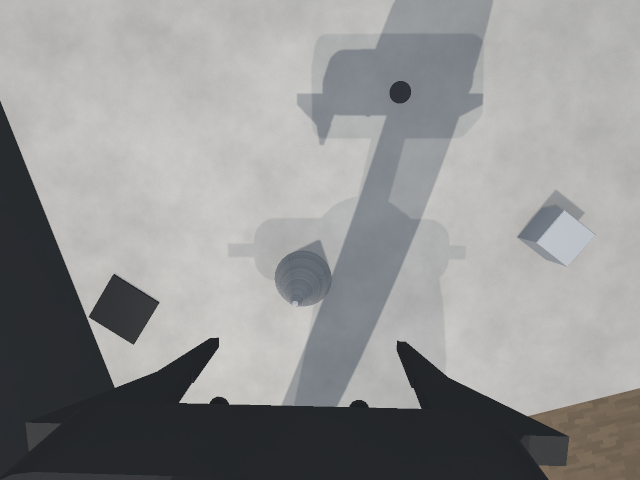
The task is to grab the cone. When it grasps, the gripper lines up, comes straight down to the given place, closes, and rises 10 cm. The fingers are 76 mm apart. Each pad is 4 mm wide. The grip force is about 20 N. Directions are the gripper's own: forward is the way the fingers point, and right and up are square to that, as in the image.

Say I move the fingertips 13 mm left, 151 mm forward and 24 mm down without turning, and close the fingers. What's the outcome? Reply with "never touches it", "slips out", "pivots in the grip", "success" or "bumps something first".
success
